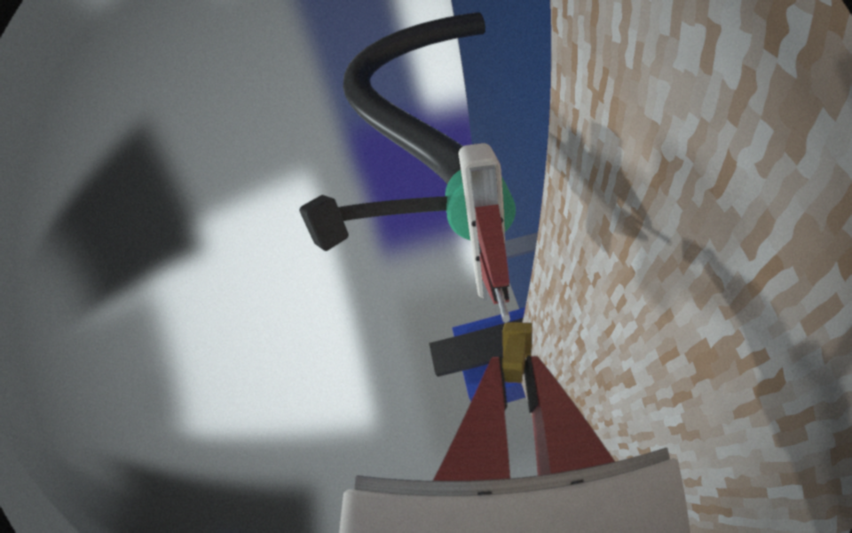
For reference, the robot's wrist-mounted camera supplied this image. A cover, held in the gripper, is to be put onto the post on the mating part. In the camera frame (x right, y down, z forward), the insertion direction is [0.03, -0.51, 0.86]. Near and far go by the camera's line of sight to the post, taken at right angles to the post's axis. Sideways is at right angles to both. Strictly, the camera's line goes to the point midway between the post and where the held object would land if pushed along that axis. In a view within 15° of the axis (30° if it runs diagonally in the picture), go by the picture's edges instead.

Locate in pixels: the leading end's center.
(518, 335)
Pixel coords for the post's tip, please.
(506, 318)
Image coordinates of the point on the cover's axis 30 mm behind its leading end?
(512, 370)
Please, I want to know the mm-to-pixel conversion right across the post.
1.8
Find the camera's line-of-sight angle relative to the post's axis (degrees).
40.6 degrees
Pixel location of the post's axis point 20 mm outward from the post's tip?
(512, 343)
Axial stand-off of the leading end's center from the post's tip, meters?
0.0166 m
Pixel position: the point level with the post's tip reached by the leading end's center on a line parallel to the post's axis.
(513, 315)
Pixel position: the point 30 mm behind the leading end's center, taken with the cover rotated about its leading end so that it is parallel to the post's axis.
(530, 380)
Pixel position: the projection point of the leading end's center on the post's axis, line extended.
(511, 338)
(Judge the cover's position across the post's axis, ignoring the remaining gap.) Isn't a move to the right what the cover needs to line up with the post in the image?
No
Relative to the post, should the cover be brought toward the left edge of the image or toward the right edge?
It should be brought toward the left edge.
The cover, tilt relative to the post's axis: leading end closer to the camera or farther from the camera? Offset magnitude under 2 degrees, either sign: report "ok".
Farther
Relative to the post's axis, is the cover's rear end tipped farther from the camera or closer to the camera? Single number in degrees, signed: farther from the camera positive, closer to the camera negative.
-15.4
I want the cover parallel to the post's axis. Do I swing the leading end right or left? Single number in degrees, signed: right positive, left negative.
-12.6
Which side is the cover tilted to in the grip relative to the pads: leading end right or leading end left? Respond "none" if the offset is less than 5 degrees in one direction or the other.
Right
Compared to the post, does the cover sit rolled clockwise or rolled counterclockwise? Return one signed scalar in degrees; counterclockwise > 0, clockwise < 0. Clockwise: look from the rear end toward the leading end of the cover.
0.0
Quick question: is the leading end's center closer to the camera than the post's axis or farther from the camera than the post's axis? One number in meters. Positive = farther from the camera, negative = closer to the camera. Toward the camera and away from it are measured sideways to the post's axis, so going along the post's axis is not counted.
-0.0008
